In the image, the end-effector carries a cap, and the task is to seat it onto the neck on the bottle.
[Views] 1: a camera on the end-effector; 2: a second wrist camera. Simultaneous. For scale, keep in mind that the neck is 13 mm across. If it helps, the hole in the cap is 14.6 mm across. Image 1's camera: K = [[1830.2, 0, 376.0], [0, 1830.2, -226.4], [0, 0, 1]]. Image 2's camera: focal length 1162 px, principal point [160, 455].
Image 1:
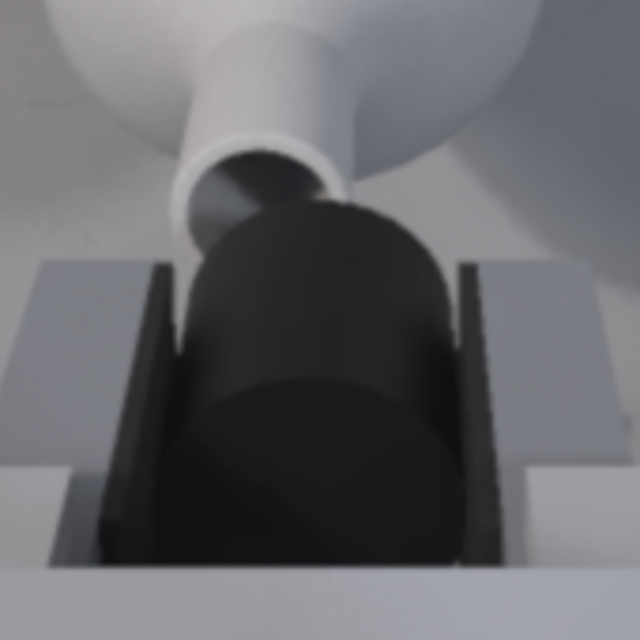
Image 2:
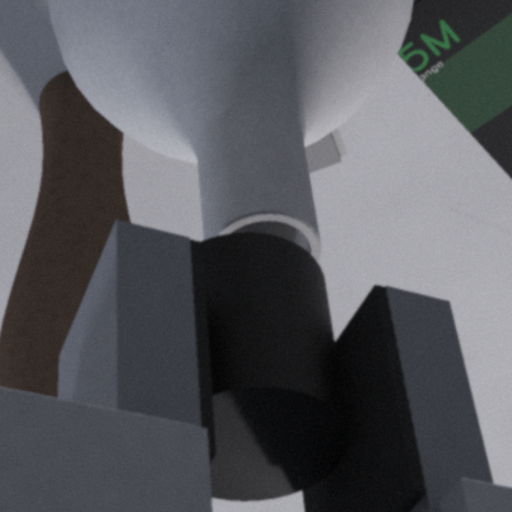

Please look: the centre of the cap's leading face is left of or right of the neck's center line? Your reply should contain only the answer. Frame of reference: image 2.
left
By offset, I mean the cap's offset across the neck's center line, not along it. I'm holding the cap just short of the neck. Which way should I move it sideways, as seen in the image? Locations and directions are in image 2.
Right.
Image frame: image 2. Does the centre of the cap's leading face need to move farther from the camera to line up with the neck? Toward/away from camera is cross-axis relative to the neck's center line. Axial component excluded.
yes
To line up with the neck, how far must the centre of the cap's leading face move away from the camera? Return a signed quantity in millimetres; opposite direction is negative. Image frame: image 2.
4
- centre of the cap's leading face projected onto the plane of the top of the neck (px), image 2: [233, 234]
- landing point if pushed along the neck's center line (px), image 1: [323, 243]
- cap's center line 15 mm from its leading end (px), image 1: [312, 457]
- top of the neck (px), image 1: [260, 216]
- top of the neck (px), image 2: [263, 257]
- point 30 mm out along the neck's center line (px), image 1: [226, 493]
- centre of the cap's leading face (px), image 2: [239, 294]
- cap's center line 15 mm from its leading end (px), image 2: [250, 405]
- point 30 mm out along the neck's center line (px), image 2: [290, 473]
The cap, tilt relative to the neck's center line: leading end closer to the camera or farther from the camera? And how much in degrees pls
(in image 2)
1 deg closer
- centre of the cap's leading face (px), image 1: [319, 316]
